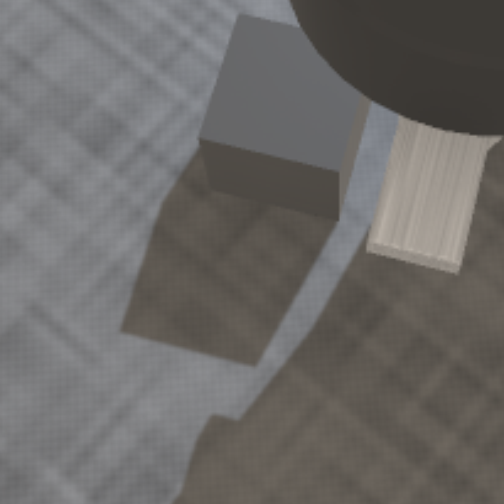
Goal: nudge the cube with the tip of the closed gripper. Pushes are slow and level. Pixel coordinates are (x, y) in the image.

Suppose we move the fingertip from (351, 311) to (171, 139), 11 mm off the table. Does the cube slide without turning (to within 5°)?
No
